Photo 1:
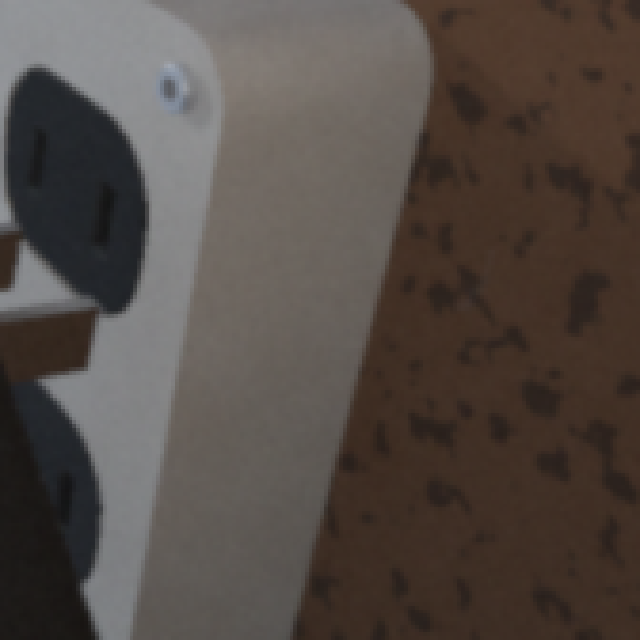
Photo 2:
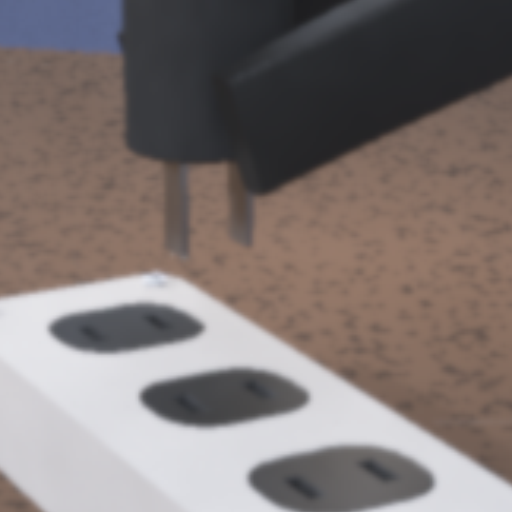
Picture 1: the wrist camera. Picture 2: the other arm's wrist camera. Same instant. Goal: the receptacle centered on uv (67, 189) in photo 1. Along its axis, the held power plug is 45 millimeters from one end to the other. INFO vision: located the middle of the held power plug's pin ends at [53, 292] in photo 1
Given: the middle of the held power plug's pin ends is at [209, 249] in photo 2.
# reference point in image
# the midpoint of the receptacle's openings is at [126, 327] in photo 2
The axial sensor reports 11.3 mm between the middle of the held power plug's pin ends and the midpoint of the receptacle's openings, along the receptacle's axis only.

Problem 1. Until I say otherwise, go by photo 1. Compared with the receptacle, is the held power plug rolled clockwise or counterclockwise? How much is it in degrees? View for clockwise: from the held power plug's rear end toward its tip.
0 degrees
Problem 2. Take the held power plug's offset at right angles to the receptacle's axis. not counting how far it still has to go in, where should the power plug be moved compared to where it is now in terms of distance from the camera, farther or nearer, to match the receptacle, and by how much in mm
farther, 13.9 mm
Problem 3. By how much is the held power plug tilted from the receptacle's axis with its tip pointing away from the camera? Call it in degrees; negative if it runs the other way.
+1
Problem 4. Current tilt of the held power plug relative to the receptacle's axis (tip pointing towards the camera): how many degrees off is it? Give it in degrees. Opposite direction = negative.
-1
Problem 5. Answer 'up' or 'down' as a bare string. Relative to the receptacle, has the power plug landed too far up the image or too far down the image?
down
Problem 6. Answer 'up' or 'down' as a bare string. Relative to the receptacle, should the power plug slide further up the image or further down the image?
up
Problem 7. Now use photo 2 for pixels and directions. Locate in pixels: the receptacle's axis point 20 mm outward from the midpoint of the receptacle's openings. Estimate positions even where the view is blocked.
[125, 214]
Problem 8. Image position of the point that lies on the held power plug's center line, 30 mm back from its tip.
[207, 73]
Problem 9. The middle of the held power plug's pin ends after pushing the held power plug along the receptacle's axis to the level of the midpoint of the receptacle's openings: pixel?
[208, 311]
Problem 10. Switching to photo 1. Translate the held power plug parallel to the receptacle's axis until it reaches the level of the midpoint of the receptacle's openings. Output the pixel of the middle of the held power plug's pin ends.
[165, 269]
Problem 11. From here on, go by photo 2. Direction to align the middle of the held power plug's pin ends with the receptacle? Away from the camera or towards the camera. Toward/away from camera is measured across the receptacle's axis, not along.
Towards
